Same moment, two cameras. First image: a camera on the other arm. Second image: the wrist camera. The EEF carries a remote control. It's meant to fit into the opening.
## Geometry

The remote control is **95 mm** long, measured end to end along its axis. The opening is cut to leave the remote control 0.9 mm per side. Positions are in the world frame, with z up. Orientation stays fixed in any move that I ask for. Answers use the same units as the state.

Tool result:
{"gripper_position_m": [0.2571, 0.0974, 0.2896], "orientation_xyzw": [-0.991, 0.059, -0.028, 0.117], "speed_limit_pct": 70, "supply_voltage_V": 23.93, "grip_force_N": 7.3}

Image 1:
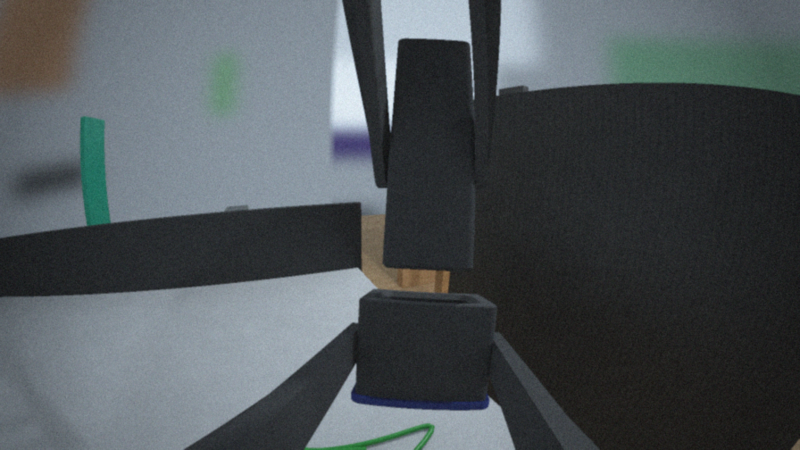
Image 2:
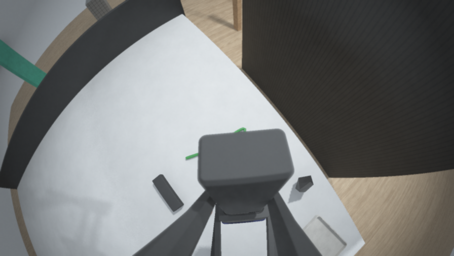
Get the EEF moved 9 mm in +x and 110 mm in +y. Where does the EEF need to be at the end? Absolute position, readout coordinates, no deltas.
[0.2661, 0.2074, 0.2896]
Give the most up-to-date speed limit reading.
70%
